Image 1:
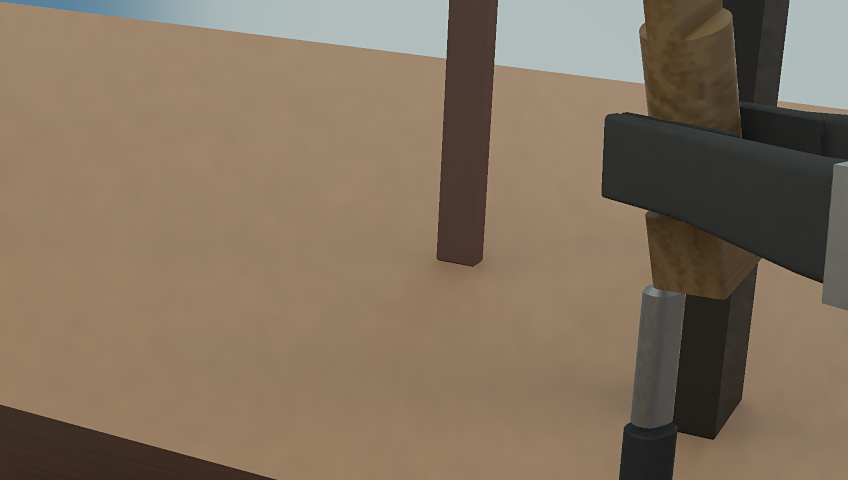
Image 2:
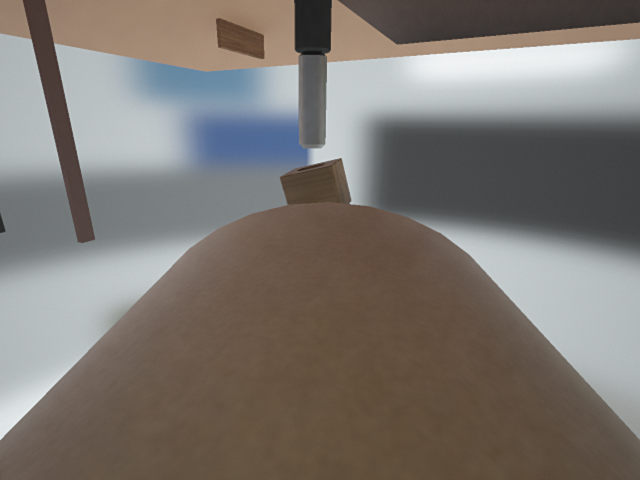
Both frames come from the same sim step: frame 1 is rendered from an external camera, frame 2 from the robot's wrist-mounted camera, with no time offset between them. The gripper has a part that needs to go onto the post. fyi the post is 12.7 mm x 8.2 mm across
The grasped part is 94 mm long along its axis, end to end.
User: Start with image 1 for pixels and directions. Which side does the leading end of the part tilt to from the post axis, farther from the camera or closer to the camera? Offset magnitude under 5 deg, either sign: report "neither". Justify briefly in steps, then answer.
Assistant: If it were straight, the part would be seen about 72° from end-on
It's seen about 61° from end-on
Its tail end leans 72 - 61 = 11° closer to the camera, so its leading end points farther from the camera
Answer: farther

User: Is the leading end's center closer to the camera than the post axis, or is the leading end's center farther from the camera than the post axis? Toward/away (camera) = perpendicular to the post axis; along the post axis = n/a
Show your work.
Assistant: Image 1: leading end at [708, 271], post at [665, 283]
Image 2: leading end at [311, 167], post at [312, 148]
Let g be the gap along the axis, d the offset away from image 1's camera, and s the offset to the right in image 1
s ≈ 10.6 mm
In image 1 it looks 3.9 mm out along the axis: 0.95 g + 0.31 d = 3.9
In image 2 it looks -0.4 mm across the axis (right is positive): -0.74 d - 0.68 s = -0.4
Solving: g = 7.1 mm, d = -9.2 mm
Answer: closer

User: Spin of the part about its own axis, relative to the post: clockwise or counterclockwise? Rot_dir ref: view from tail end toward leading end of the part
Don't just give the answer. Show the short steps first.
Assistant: Across its leading end, its midline runs from [672, 266] to [746, 277]
Matched to the post, that would run from [679, 261] to [740, 282]
So it's rolled about 16° counterclockwise
Answer: counterclockwise

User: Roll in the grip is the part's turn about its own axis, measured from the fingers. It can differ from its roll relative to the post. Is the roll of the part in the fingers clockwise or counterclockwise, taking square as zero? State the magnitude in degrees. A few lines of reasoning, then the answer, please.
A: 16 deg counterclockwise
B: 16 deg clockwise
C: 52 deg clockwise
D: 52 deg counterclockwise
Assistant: Across its leading end, its midline runs from [672, 266] to [746, 277]
Square in the fingers, that would run from [678, 261] to [740, 282]
So it's rolled about 16° counterclockwise
Answer: A
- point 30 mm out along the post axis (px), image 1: [676, 171]
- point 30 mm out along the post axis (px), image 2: [311, 209]
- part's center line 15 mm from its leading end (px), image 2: [319, 199]
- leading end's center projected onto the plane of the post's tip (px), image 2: [311, 150]
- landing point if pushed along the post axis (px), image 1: [705, 298]

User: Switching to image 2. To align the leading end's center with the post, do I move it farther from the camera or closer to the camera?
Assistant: farther

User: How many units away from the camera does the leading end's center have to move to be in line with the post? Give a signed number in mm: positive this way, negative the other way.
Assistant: +14.0
